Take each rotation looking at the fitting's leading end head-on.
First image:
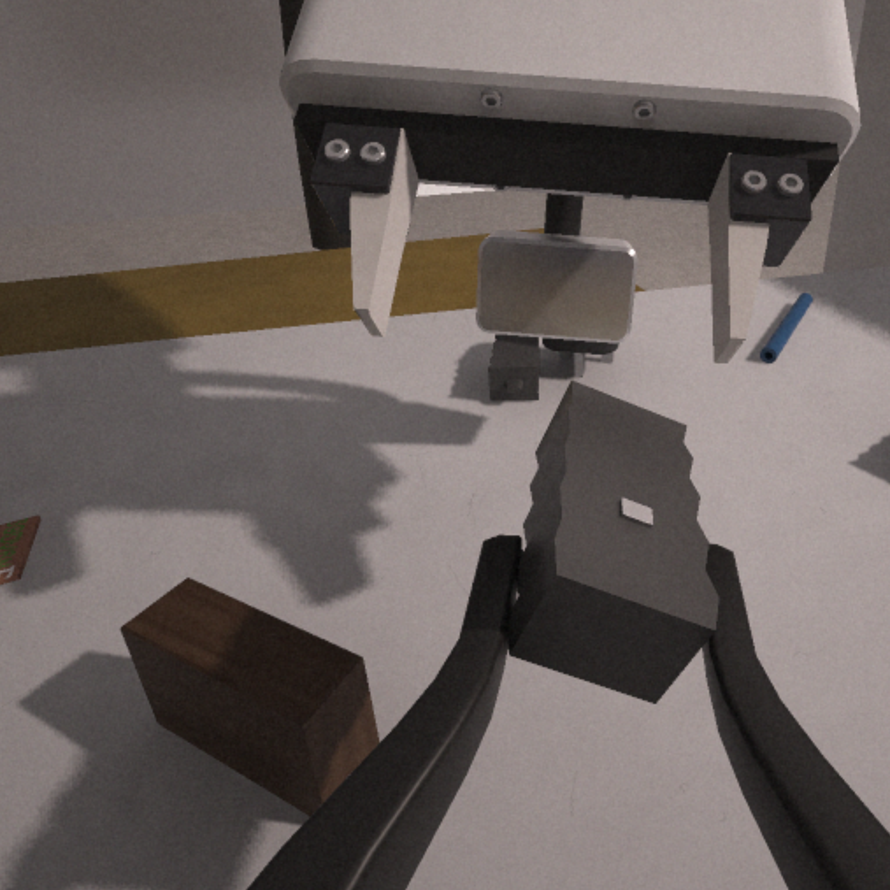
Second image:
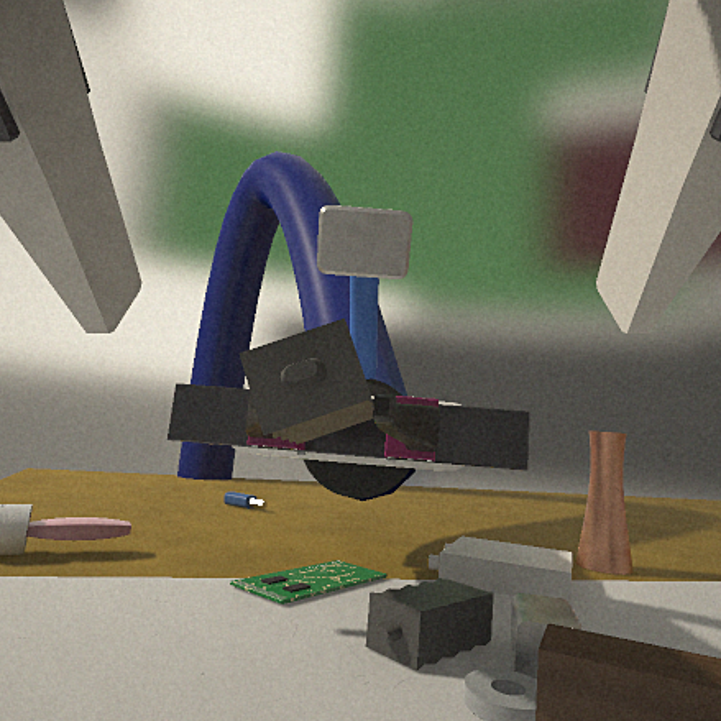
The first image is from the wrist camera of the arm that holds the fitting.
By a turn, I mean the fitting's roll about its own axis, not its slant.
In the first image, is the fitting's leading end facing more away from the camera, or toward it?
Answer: Away
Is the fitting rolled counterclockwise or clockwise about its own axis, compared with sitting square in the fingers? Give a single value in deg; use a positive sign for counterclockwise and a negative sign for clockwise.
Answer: 23.6
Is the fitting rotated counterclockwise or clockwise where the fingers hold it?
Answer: Counterclockwise
